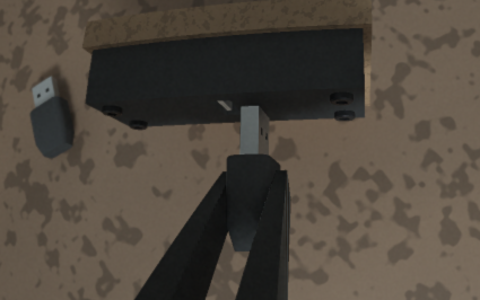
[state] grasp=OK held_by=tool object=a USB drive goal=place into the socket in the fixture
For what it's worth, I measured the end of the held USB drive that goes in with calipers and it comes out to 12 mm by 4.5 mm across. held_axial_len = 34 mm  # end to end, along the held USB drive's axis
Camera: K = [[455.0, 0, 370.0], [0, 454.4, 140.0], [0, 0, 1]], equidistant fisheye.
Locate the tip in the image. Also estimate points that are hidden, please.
(255, 111)
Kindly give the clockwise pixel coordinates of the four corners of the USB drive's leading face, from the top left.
(240, 105), (259, 104), (269, 117), (252, 118)
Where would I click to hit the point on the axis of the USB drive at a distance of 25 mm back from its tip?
(255, 214)
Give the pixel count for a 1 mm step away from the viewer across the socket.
1.1
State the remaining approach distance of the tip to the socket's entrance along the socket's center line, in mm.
2.2 mm
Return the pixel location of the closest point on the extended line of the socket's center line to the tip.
(227, 116)
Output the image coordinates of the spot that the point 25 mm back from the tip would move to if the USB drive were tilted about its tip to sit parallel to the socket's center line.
(255, 214)
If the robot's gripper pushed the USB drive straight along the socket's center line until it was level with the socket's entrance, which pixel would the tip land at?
(255, 103)
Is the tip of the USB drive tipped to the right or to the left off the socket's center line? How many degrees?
0°
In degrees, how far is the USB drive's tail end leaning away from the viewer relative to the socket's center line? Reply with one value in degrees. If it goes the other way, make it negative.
0
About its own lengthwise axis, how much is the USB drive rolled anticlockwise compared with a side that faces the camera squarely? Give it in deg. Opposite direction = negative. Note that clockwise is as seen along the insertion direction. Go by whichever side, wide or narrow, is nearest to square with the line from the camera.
14
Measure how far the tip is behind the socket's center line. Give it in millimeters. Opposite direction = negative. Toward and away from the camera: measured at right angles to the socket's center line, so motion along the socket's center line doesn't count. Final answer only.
-4.9
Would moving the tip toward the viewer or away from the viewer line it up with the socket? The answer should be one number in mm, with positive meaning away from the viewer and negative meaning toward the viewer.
4.9
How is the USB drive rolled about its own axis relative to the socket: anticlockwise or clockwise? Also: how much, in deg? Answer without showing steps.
0°
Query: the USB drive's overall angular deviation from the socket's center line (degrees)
0°
